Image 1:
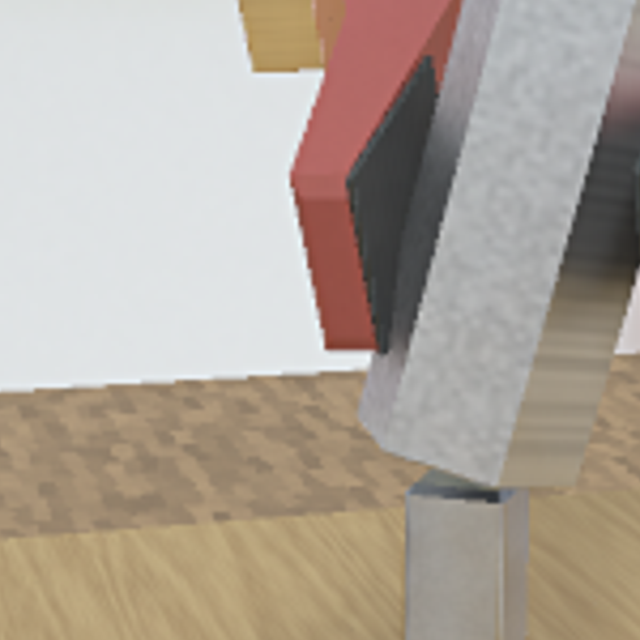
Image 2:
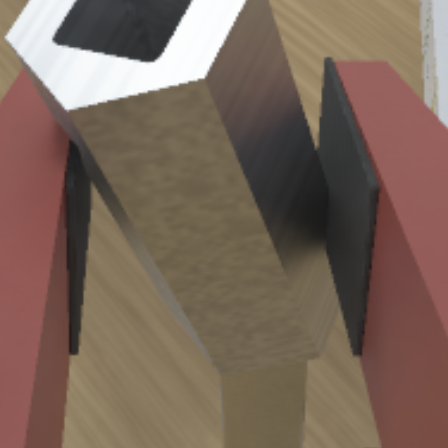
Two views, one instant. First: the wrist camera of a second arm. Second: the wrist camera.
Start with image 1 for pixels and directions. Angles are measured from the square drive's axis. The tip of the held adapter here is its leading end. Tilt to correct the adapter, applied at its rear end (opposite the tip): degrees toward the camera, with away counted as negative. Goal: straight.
2°
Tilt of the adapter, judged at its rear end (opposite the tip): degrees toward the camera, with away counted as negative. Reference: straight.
-2°
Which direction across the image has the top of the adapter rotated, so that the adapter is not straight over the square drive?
Right
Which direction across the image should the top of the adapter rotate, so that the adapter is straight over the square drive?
Left
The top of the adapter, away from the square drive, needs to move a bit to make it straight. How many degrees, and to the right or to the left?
14° to the left
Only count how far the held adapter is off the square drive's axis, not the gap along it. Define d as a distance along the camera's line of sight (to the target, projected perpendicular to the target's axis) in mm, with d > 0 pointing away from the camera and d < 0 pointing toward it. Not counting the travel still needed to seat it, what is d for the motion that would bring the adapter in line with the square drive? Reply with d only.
2
